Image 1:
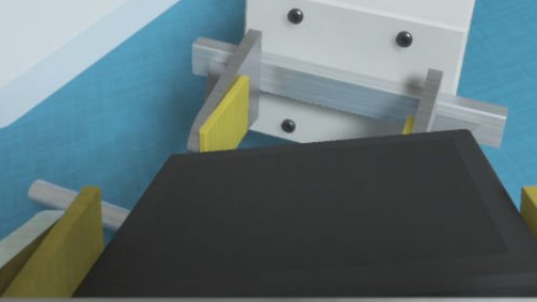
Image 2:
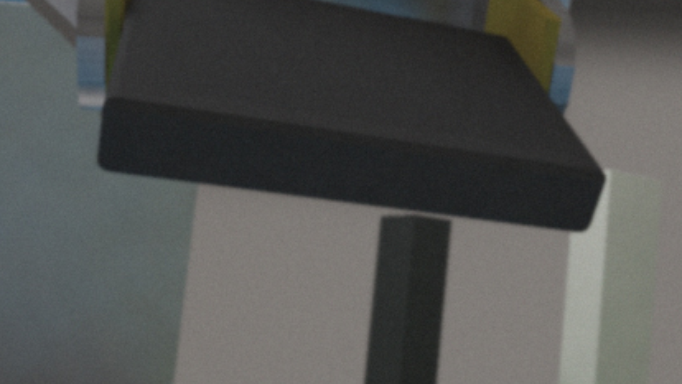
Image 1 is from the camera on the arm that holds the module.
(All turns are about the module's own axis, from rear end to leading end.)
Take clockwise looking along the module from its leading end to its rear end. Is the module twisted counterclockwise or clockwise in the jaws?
clockwise

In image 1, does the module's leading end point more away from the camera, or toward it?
away

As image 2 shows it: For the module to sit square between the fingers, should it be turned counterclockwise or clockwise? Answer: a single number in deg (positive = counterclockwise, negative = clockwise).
6

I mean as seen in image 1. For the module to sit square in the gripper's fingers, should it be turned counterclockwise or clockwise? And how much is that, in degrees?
6° clockwise

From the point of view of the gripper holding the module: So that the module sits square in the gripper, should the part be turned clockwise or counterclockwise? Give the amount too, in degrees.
6° clockwise
